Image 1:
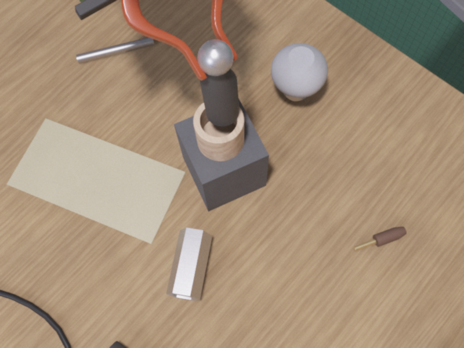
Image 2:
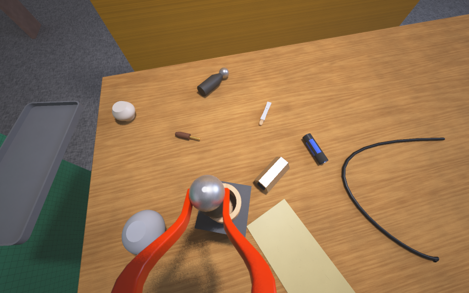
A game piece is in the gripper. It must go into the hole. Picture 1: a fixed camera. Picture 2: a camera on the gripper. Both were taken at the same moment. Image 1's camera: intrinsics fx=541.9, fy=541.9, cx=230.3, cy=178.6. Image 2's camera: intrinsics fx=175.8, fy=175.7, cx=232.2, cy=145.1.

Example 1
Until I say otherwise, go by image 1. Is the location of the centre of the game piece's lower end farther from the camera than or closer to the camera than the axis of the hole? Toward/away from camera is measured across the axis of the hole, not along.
Farther
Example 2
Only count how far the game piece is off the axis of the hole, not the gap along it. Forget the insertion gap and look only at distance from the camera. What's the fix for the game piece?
Move it toward the camera.
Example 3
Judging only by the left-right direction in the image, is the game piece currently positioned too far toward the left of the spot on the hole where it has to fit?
No
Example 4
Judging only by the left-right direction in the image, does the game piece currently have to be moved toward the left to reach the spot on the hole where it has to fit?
Yes
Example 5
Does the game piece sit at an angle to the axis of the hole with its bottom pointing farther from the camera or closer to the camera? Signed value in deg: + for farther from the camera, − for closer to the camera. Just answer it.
-1
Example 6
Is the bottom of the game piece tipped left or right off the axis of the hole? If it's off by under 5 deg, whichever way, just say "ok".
ok
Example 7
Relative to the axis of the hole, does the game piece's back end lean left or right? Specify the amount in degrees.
1 deg left
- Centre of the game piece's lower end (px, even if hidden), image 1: (222, 111)
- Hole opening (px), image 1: (218, 119)
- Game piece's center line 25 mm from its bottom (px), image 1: (220, 92)
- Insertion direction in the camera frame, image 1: [0.03, 0.35, 0.94]
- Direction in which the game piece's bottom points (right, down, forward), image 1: [0.05, 0.37, 0.93]
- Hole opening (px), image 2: (222, 201)
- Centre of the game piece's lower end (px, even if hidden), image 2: (216, 204)
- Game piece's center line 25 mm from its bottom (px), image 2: (213, 201)
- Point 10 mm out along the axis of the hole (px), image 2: (221, 199)
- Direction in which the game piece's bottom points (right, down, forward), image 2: [0.00, 0.42, 0.91]
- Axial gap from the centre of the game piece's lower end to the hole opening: 1 mm
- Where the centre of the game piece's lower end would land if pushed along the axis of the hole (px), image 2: (216, 205)
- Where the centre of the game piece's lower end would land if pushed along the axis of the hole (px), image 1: (222, 112)
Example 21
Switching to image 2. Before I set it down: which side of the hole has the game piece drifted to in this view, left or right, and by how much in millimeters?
Left, 5 millimeters
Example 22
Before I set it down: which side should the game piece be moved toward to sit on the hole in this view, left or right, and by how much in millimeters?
Right, 5 millimeters
